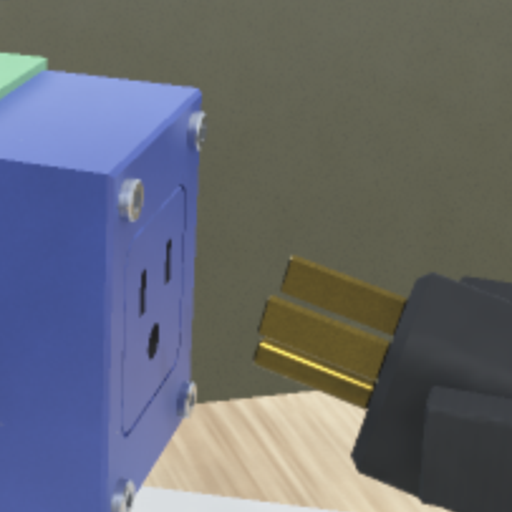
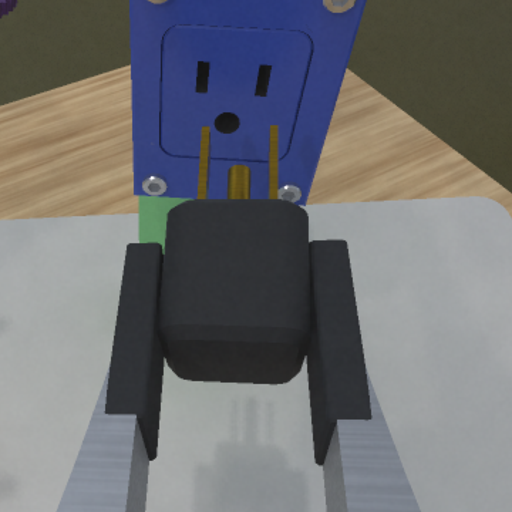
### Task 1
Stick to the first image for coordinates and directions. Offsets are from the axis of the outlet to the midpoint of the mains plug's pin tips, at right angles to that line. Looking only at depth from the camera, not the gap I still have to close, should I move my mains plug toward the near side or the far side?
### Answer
Toward the near side.

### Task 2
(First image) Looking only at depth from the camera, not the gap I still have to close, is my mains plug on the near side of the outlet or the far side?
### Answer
It's on the far side.

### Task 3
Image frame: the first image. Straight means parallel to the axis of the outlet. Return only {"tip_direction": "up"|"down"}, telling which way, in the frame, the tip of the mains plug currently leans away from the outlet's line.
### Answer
{"tip_direction": "up"}

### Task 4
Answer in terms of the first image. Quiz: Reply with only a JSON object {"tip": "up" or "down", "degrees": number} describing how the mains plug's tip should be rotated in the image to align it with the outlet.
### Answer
{"tip": "down", "degrees": 12}

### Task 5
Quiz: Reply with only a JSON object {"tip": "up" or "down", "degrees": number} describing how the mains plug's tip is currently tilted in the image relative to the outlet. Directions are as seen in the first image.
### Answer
{"tip": "up", "degrees": 12}

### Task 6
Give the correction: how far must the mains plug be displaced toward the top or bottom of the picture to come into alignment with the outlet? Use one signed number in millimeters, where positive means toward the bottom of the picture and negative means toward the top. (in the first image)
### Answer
+1.1 mm

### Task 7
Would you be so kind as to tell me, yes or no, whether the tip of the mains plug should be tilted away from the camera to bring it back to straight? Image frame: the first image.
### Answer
Yes

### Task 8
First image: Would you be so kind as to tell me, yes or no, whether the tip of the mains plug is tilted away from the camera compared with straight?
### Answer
No

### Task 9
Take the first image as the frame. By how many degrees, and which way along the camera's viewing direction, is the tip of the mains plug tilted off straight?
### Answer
6° toward the camera
